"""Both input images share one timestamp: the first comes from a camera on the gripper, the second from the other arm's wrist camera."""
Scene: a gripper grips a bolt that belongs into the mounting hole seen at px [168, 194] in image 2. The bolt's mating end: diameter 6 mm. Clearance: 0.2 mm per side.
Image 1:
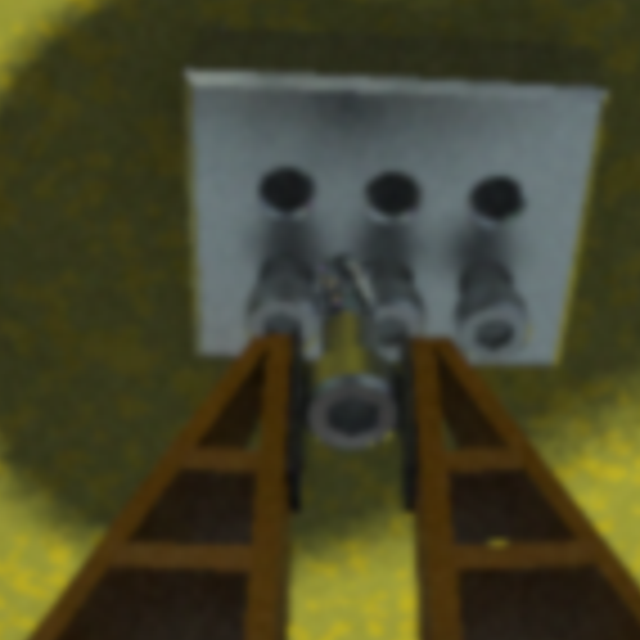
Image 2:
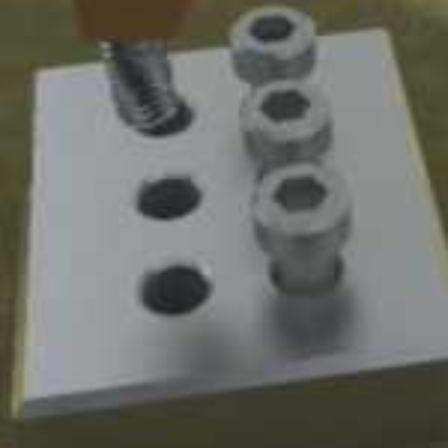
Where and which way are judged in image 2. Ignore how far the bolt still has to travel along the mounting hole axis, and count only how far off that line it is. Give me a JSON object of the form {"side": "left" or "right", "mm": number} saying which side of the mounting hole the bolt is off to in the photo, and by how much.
{"side": "left", "mm": 1}
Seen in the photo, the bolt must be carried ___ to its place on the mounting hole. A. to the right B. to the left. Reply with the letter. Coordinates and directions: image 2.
A
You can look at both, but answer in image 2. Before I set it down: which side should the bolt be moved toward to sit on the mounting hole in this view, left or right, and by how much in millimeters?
Right, 1 millimeter
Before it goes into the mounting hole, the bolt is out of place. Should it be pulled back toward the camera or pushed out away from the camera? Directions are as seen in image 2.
Pushed out
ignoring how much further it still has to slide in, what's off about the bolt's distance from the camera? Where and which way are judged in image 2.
it's too close
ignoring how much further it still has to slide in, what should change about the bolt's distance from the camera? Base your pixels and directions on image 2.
make it farther
